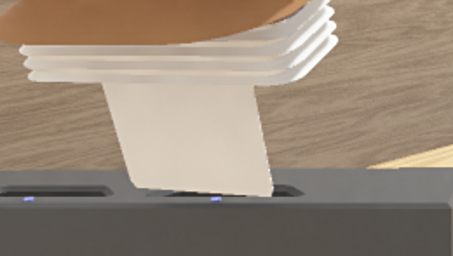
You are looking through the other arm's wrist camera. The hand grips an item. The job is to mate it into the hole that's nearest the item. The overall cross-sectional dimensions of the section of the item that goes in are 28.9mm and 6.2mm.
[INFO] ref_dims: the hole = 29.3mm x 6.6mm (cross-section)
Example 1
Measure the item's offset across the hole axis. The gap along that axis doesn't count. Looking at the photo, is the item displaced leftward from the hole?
Yes
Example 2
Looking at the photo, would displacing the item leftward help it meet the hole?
No
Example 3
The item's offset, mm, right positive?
-3.4 mm
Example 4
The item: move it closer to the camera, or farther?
Farther
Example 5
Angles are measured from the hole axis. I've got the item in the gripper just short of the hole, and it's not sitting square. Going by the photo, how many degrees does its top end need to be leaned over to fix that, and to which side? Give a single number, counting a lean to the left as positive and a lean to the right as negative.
-7°
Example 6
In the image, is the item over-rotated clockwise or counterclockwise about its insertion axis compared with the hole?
clockwise
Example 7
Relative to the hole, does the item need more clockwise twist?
No.
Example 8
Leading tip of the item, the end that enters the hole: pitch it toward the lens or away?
Toward the lens
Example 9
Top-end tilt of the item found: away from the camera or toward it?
The top end is tilted 12° toward the camera.
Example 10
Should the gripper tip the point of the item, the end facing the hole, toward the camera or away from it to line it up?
Toward the camera
